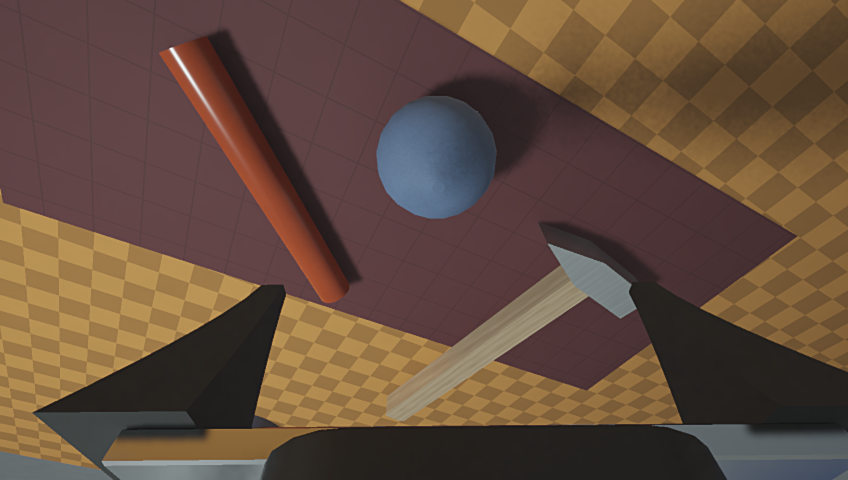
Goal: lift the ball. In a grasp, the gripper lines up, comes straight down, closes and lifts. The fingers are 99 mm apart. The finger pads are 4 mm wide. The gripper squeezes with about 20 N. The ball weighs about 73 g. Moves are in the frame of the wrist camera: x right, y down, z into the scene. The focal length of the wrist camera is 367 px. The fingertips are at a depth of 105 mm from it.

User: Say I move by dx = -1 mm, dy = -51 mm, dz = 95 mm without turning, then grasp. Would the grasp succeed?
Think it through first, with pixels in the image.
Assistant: Open fingertips: (349, 171) and (530, 170)
Their height above the table: 27 mm
Way in: clear.
The fingers overlap it by 34 mm from their tips.
Width at the pads: 59 mm
Once gripped, the pads press on it about 20° from head-on.
Weight: about 73 g
Center of mass: (436, 159), 9 mm horizontally from the middle of where it's gripped
The pads can hold that.
Answer: Yes

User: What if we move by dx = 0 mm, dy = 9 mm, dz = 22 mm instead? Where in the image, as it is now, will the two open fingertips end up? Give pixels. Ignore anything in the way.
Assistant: (309, 307) and (594, 305)

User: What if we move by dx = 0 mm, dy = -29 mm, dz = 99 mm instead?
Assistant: (352, 213) and (530, 212)
